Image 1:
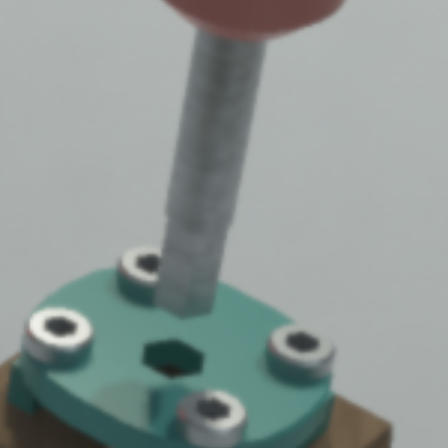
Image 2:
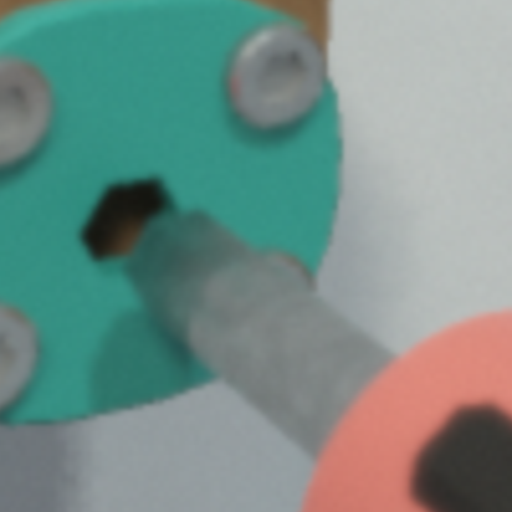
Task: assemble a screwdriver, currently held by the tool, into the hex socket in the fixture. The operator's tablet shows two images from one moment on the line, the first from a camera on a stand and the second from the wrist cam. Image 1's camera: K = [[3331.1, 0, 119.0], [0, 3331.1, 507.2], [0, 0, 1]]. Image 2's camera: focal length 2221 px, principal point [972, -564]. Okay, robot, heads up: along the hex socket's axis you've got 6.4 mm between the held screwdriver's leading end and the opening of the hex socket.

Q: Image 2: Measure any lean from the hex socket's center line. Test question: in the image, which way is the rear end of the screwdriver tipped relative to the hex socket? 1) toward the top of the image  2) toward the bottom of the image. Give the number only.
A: 2
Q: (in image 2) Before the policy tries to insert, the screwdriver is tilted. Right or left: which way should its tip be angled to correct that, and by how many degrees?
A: Right, 2 degrees
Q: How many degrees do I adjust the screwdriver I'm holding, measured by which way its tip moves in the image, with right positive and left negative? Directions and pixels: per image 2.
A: 2°
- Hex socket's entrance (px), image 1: [173, 358]
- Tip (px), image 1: [183, 301]
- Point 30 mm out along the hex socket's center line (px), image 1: [220, 79]
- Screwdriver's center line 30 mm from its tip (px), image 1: [233, 26]
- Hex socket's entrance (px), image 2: [131, 226]
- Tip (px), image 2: [170, 255]
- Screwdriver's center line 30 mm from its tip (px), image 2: [413, 453]
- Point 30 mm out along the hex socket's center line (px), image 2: [337, 386]
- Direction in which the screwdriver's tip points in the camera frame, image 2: [-0.67, -0.06, 0.74]
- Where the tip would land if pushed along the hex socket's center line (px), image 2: [132, 226]
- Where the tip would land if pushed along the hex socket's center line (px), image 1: [173, 358]
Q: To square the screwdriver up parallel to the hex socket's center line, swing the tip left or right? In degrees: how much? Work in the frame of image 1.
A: 0°
